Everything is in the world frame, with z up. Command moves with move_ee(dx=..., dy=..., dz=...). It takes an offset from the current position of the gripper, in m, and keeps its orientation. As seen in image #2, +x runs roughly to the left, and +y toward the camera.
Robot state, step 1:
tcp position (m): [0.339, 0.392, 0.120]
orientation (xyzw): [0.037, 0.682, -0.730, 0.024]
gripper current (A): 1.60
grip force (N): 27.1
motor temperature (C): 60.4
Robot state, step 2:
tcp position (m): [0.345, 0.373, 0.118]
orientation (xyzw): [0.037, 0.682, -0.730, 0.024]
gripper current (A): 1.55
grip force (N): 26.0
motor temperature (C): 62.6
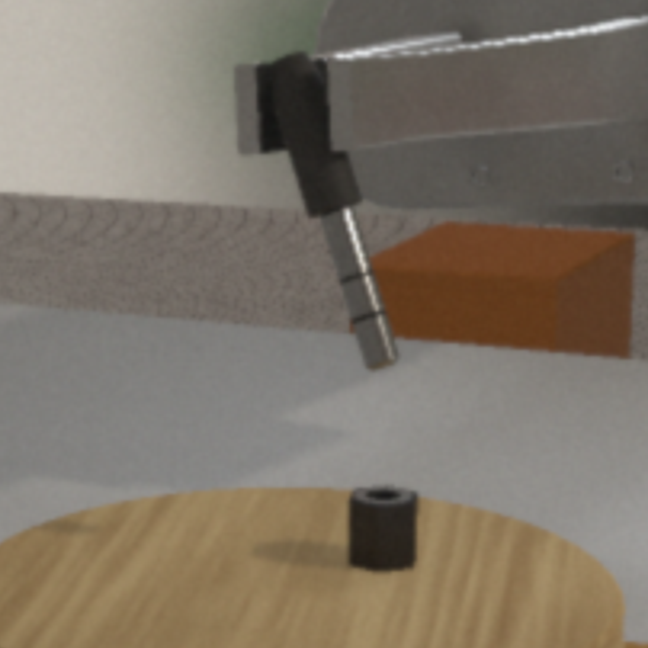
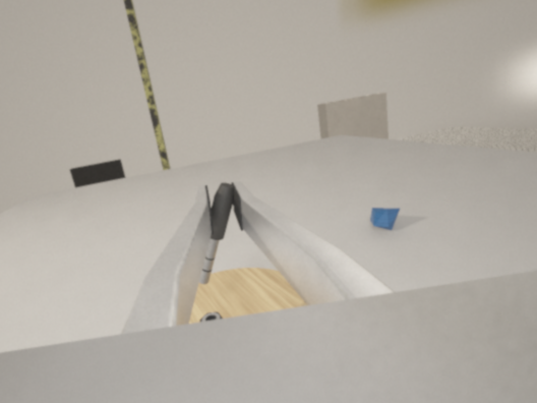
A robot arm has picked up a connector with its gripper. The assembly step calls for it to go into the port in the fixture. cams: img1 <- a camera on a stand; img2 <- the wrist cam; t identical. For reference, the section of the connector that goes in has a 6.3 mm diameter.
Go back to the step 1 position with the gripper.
move_ee(dx=-0.006, dy=0.019, dz=0.002)

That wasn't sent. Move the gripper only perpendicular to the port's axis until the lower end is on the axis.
move_ee(dx=0.000, dy=0.000, dz=0.000)
